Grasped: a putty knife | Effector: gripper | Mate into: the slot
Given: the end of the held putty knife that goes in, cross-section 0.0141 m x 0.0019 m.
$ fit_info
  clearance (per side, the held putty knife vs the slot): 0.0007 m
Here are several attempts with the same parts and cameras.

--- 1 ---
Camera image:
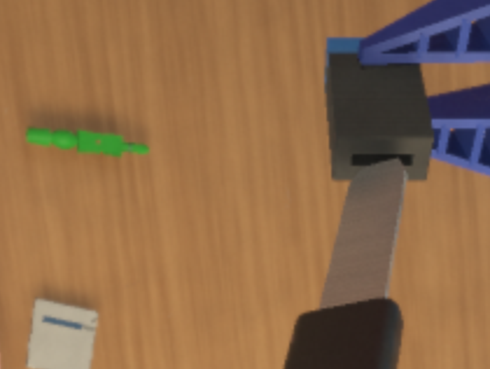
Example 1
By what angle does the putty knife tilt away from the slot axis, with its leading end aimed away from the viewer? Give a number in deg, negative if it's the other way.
9
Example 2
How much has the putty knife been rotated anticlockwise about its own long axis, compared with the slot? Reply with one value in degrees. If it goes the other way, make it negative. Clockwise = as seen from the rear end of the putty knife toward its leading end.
21
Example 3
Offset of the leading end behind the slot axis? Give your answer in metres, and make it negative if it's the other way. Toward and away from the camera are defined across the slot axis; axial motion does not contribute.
-0.0001
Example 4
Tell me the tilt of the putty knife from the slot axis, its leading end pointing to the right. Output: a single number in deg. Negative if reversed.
9
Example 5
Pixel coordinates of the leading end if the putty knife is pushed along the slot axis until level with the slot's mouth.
(380, 160)

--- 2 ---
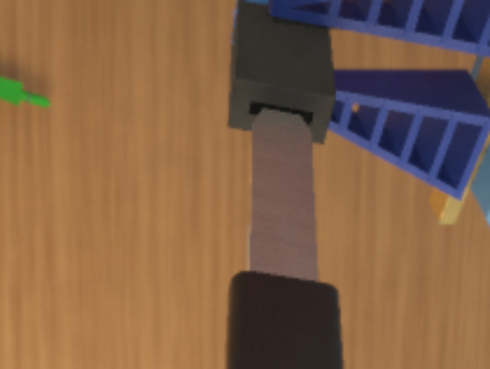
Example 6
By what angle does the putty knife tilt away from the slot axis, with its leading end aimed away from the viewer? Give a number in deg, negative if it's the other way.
0
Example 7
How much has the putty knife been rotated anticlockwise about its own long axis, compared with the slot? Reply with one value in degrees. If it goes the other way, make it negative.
0
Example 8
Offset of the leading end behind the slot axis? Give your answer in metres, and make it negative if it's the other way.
-0.0001
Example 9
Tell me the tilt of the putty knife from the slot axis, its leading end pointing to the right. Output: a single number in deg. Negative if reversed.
0
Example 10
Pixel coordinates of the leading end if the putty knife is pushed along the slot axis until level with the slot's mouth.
(281, 112)

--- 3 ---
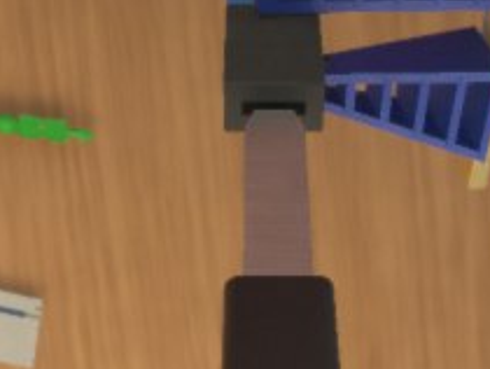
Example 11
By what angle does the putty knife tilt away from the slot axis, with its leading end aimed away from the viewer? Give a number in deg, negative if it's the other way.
0
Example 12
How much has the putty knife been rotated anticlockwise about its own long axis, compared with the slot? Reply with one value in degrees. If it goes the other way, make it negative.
0
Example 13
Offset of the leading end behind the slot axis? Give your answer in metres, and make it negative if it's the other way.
0.0000
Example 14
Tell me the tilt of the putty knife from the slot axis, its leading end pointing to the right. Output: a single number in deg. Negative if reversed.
0
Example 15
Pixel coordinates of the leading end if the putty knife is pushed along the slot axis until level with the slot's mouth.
(274, 108)

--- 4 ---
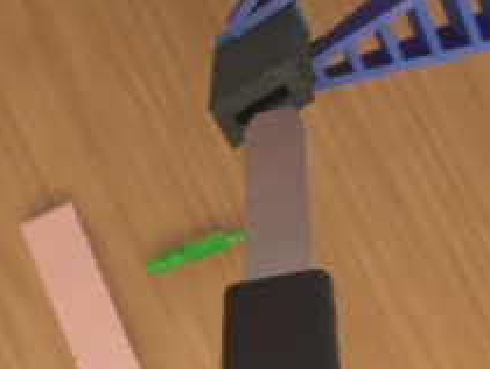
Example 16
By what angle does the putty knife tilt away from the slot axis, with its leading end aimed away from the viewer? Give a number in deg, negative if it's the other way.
-6
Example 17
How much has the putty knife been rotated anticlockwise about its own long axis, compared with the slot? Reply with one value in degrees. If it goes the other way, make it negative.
-18
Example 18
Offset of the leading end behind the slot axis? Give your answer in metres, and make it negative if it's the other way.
-0.0033
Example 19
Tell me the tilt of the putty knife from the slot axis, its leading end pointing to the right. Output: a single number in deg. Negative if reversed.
-1
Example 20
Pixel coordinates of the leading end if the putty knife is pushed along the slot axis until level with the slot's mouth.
(274, 92)

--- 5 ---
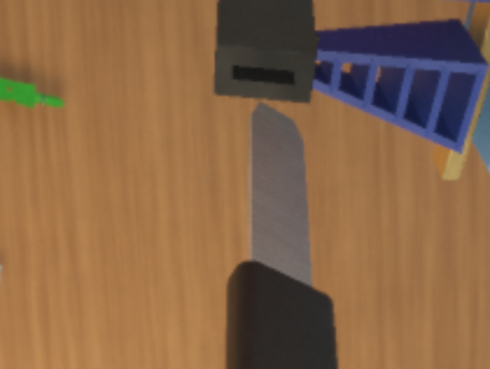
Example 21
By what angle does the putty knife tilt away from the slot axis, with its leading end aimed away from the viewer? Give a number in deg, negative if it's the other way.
0
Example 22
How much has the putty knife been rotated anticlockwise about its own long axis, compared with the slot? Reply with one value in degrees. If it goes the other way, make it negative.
-24
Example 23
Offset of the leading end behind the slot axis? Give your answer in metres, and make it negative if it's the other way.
0.0041
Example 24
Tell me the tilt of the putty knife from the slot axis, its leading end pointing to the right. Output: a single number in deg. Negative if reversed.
0
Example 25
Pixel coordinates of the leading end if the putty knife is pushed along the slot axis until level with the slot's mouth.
(275, 92)

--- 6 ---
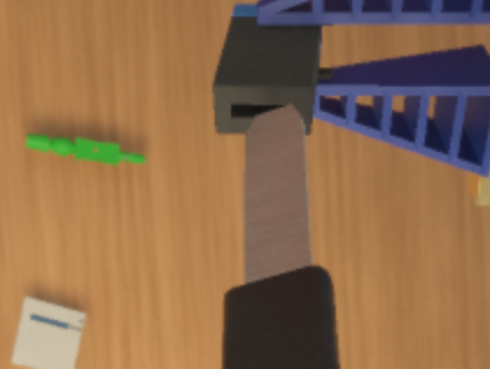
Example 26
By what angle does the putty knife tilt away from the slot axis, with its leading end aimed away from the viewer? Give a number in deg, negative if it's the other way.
-2
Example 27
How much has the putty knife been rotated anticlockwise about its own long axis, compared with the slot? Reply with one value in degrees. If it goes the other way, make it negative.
17
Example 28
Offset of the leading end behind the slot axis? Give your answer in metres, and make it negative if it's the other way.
-0.0039
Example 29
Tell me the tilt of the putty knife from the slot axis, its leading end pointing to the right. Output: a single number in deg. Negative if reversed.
-6
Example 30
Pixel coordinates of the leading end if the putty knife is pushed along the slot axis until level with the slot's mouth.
(276, 98)

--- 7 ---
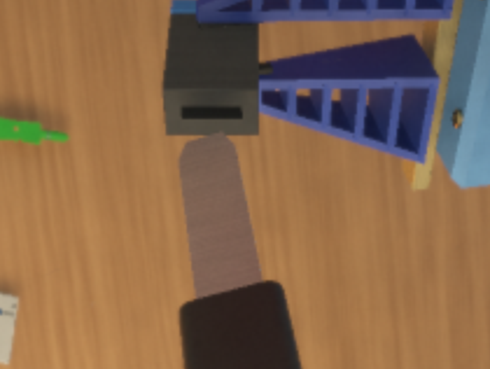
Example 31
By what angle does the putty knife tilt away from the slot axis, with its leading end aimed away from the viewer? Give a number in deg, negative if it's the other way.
3
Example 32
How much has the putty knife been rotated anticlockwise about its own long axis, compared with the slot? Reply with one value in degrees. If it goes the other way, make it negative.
12
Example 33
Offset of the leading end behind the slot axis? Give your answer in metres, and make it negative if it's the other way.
-0.0005
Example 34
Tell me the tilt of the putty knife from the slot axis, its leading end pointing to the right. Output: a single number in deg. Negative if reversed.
-7
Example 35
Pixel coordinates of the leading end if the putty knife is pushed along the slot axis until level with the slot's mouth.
(205, 110)

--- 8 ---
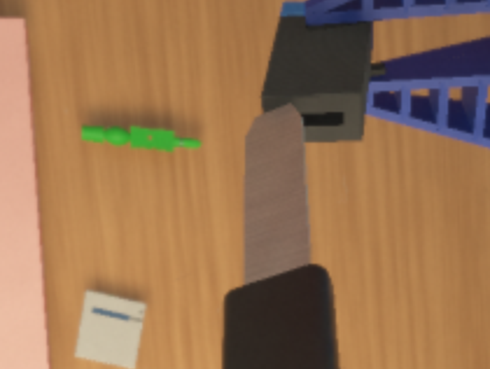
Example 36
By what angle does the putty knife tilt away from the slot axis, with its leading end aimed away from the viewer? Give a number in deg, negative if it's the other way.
2
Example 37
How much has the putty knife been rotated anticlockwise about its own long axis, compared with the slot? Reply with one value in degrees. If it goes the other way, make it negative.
15
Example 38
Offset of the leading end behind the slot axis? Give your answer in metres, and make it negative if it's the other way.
-0.0007
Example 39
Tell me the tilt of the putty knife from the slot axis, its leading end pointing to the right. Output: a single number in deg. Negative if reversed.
-7
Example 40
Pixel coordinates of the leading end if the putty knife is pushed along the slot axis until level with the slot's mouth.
(274, 108)
